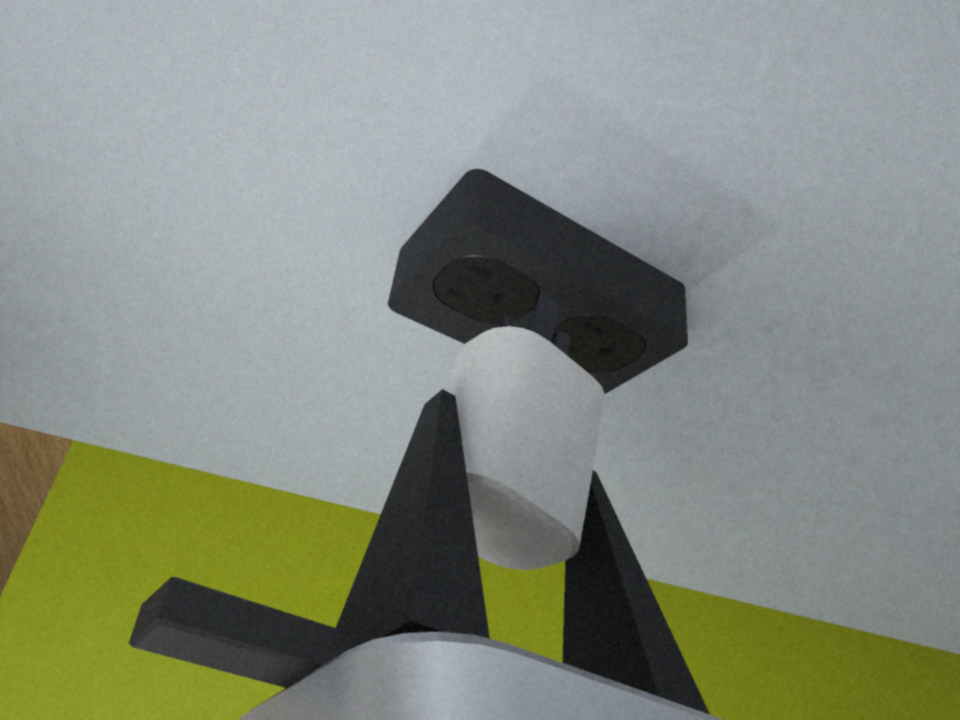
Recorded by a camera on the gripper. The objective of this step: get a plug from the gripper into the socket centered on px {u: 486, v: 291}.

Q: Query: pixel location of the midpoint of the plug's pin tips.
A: (545, 323)
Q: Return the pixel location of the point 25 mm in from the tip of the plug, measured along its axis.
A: (524, 401)
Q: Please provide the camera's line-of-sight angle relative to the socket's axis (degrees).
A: 51
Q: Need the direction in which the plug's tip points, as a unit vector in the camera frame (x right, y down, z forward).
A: [0.24, -0.74, 0.63]
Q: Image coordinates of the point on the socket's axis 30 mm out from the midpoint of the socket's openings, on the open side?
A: (474, 379)
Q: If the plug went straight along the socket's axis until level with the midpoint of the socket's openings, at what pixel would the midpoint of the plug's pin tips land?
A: (550, 252)
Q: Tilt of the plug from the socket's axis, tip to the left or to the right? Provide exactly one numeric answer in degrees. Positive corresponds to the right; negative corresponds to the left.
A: 8
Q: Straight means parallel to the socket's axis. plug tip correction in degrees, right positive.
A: -8
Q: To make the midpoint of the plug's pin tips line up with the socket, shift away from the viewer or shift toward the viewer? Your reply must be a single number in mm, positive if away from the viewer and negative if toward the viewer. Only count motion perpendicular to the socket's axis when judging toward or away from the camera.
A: 19
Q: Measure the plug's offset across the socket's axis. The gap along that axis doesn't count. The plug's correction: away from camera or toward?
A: Away from the camera.
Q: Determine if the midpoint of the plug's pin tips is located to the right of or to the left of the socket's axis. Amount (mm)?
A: 16 mm right
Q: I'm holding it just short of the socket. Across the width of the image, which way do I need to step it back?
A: To the left.
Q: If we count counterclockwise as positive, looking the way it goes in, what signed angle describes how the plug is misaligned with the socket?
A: -7°
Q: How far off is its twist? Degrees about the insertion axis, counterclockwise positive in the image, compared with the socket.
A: -7
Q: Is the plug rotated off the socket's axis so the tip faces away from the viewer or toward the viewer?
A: Away
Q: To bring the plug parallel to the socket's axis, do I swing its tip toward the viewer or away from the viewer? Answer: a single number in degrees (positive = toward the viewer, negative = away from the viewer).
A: 7
